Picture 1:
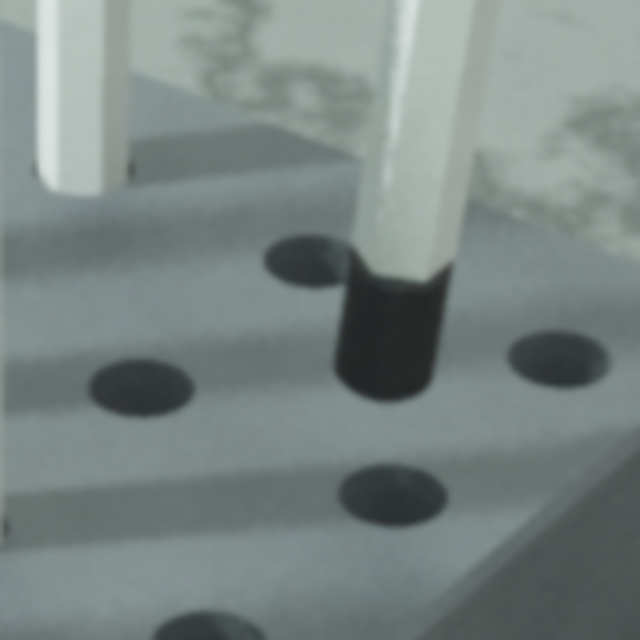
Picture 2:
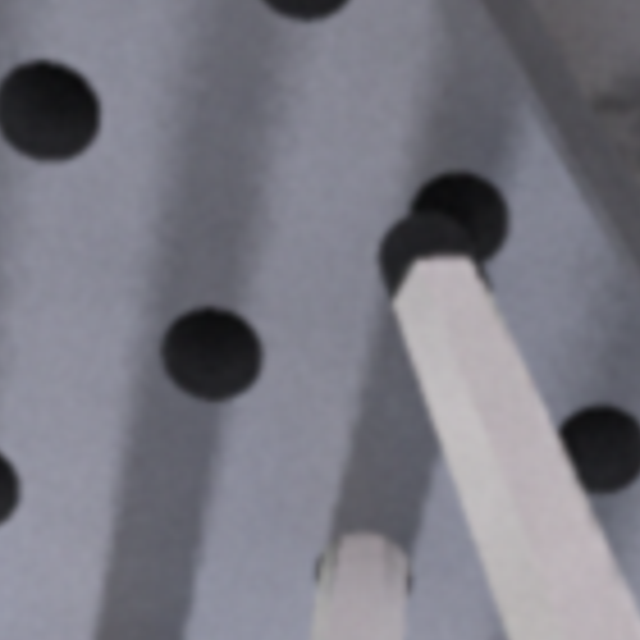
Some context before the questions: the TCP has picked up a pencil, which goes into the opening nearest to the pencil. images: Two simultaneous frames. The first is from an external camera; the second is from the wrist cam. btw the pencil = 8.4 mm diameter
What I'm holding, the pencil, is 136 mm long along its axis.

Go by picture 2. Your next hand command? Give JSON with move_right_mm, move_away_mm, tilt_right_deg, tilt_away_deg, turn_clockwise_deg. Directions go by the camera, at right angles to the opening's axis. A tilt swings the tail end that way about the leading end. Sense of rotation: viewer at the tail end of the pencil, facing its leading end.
{"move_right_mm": 2.8, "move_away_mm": -0.4, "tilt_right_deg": -8, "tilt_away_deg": 2, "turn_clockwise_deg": 0}
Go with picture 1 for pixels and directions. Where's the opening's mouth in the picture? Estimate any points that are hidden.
(392, 495)
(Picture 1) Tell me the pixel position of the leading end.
(381, 378)
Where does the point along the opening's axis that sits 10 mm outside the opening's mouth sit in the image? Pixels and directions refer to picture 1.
(399, 395)
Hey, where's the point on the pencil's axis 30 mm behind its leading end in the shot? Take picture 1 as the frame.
(431, 82)
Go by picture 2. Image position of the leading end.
(424, 254)
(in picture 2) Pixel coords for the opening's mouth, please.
(459, 220)
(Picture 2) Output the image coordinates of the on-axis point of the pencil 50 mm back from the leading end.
(505, 453)
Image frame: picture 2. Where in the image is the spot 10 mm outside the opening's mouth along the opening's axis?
(457, 253)
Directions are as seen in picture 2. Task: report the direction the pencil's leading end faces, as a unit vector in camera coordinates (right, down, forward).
[-0.27, -0.37, 0.89]
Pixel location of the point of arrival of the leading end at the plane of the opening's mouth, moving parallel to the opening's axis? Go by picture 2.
(427, 222)
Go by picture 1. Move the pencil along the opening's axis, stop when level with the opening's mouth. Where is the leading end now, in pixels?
(375, 477)
